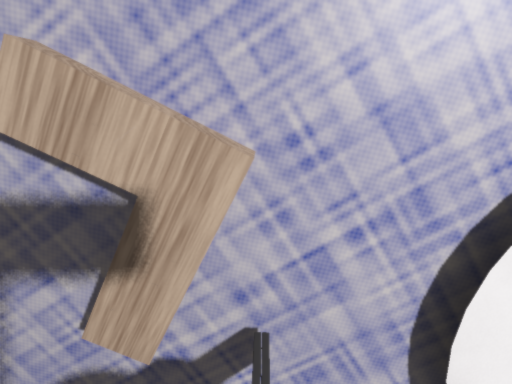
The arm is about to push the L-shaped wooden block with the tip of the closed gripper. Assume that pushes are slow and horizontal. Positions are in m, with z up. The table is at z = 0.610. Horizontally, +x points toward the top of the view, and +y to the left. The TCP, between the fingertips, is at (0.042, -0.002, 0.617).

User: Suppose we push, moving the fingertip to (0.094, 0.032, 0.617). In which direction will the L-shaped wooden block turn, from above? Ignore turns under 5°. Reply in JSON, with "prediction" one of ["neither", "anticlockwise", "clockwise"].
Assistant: {"prediction": "neither"}

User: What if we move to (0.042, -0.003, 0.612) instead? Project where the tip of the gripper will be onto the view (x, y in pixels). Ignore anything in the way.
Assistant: (263, 340)

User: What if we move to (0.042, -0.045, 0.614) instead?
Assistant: (360, 346)
